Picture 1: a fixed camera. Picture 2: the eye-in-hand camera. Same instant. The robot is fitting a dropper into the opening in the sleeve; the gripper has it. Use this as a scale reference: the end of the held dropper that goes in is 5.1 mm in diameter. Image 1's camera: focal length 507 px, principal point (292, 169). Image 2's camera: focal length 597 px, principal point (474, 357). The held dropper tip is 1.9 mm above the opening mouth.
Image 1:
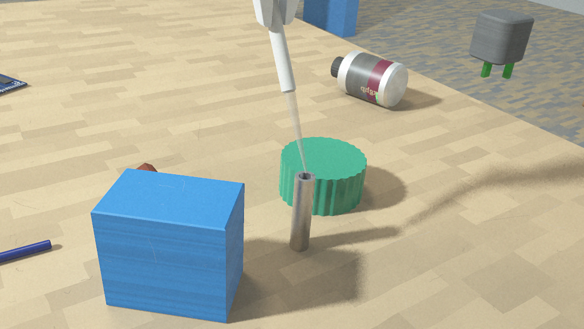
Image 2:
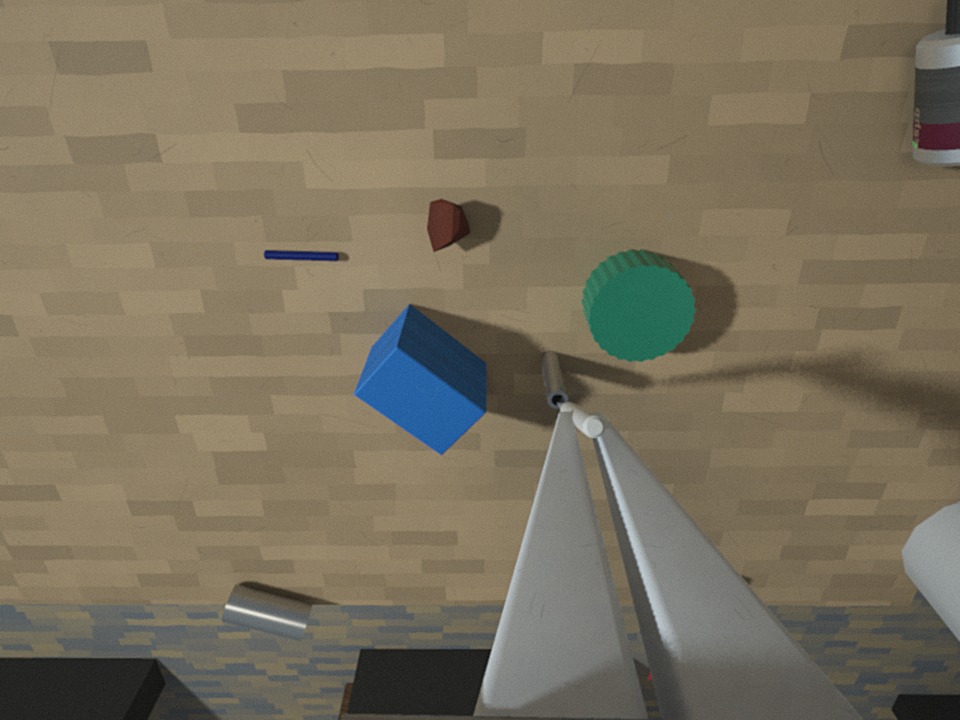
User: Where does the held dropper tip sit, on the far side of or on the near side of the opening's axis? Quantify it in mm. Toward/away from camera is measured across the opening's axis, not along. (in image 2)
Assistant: far side, 0.6 mm
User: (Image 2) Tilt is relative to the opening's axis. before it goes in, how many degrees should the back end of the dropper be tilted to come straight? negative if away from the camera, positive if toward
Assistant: -27°
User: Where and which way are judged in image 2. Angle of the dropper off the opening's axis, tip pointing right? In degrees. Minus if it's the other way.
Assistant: -5
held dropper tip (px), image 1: (306, 173)
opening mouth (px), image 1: (305, 176)
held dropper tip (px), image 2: (558, 403)
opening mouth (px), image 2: (557, 399)
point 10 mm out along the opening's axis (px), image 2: (560, 412)
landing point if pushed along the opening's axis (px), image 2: (557, 401)
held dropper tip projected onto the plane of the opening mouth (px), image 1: (306, 176)
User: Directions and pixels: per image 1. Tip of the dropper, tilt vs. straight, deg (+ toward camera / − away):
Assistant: 22°
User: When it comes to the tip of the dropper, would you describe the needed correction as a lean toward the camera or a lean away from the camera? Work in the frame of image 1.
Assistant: Away
